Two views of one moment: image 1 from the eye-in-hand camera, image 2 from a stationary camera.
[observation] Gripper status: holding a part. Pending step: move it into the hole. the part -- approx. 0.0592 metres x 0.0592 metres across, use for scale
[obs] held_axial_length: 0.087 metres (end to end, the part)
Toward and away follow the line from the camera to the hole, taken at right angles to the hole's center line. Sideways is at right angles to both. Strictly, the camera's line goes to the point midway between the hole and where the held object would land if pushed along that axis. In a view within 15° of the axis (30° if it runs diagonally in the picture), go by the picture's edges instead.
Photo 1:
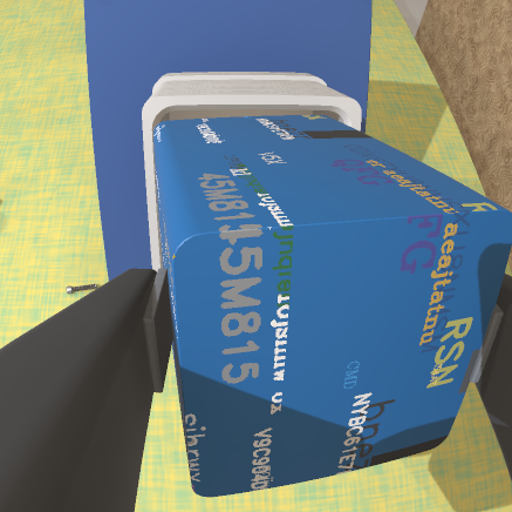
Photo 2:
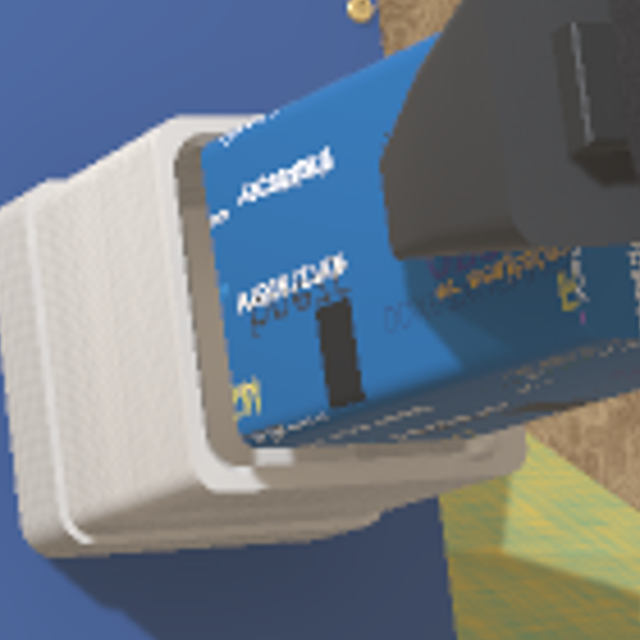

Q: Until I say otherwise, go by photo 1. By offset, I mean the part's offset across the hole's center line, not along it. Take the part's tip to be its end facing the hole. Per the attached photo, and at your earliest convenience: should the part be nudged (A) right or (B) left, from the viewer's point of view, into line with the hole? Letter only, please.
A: A
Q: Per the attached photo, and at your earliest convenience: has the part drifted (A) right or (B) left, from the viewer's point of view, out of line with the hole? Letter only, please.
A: B
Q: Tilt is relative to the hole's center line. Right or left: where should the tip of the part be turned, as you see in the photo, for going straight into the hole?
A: right
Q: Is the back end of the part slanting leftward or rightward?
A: It slants rightward.
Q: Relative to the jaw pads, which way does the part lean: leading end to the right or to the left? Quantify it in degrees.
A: left, 11 degrees
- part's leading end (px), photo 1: x=247, y=204
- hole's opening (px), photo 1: x=252, y=200
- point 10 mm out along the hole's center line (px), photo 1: x=256, y=211
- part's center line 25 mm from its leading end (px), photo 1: x=266, y=234
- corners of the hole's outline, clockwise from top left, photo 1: x=157, y=112, x=347, y=112, x=332, y=277, x=166, y=281
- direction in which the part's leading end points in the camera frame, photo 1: [-0.15, -0.42, 0.89]
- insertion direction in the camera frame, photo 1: [-0.03, -0.44, 0.90]
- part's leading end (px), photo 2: x=345, y=291
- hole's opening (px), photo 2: x=344, y=297
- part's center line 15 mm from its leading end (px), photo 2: x=398, y=271
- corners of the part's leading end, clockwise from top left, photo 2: x=197, y=140, x=445, y=140, x=488, y=438, x=239, y=449
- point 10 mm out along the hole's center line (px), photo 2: x=373, y=285
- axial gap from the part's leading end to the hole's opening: 4 mm
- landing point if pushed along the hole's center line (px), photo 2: x=333, y=296
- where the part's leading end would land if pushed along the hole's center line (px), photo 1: x=246, y=200
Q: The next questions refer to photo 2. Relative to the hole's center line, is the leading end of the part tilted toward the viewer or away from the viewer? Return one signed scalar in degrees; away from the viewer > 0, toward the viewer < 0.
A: -7
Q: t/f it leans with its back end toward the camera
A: false
